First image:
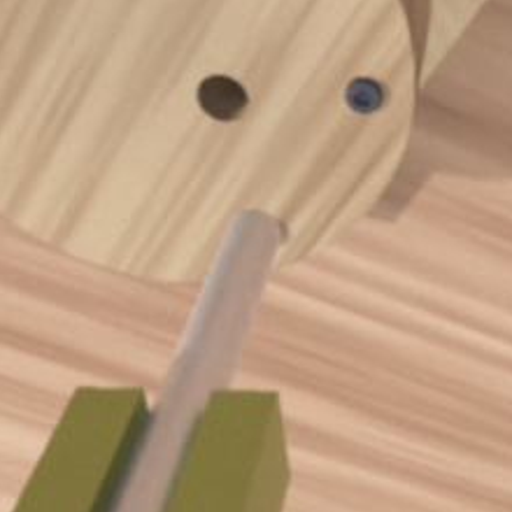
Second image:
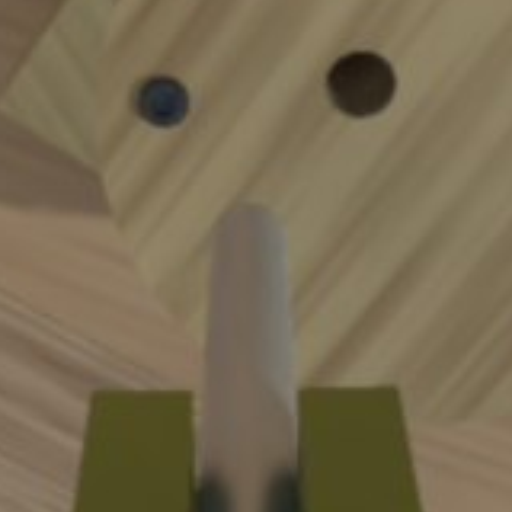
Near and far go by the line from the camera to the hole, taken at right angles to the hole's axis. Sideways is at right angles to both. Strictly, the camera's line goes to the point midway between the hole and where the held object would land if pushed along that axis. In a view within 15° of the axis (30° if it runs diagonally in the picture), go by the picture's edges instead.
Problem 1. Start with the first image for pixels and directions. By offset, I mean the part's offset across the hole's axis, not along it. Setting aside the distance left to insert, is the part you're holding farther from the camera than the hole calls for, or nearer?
Nearer
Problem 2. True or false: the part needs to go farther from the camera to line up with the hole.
True
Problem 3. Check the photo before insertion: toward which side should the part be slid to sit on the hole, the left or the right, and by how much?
The left, 11.1 mm
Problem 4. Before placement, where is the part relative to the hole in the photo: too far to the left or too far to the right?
It's too far to the right.
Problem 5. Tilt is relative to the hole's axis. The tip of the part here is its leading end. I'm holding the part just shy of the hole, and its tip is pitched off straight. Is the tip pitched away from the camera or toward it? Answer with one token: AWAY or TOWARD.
AWAY
